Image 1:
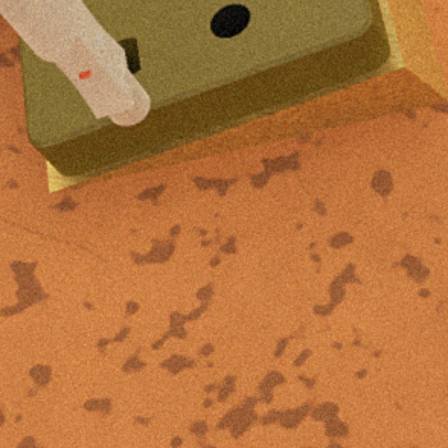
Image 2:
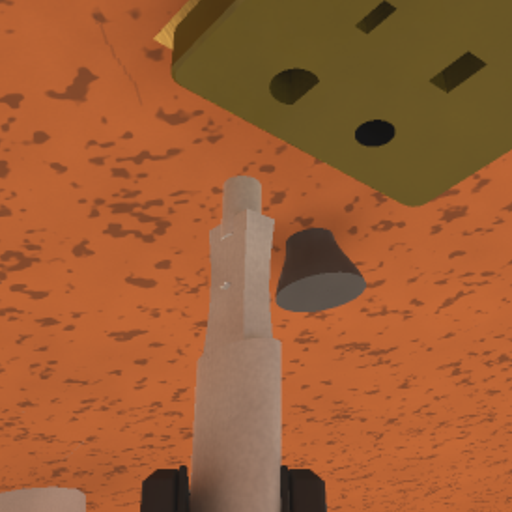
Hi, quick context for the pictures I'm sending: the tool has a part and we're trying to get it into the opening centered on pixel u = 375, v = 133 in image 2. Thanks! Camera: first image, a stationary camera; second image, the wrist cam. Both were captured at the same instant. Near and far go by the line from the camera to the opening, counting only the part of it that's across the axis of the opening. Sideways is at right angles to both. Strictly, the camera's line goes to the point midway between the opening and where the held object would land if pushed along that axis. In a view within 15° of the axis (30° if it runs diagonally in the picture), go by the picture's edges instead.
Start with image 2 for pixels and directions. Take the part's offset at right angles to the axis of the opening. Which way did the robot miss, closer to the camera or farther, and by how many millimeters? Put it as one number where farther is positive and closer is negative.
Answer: +1.8 mm
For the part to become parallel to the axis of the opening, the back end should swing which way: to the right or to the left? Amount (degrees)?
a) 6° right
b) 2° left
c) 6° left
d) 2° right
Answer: d
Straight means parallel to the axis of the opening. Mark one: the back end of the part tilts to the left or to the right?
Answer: left
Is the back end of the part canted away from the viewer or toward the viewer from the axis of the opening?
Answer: away
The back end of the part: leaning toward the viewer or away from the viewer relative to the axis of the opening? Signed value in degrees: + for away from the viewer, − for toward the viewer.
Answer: 8
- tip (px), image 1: (130, 107)
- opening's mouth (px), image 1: (230, 20)
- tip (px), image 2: (242, 185)
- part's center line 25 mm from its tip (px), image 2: (238, 322)
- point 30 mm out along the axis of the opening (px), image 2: (395, 281)
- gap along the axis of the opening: 8.1 mm
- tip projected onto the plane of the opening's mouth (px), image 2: (242, 149)
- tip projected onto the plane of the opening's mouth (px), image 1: (153, 135)
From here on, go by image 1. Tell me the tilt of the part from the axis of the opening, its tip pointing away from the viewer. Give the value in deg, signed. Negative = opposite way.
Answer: 8
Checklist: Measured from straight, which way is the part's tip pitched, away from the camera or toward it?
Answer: The tip is pitched 8° away from the camera.
